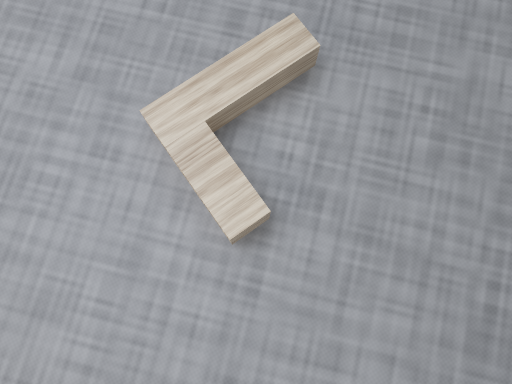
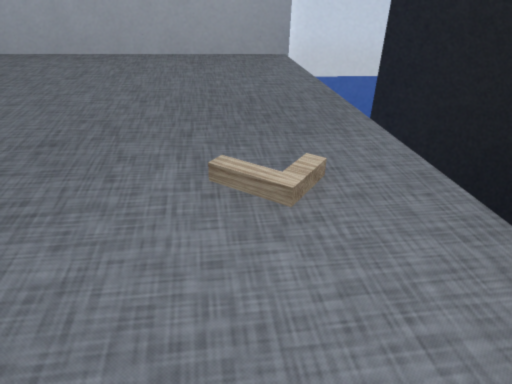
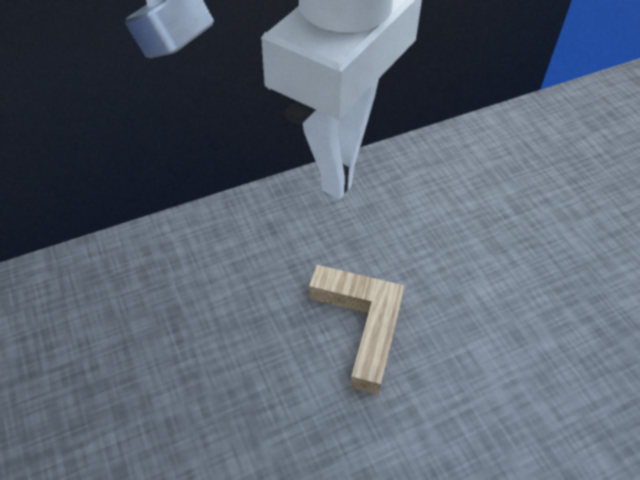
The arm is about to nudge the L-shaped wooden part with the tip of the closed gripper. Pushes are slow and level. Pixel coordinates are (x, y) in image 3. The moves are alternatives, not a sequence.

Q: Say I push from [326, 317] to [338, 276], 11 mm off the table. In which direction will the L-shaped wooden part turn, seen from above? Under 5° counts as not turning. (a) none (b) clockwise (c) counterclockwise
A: b

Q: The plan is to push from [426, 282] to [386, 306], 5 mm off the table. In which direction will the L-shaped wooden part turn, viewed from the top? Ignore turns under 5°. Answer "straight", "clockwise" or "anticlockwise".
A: straight

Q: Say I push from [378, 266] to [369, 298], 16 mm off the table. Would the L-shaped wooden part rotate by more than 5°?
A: No
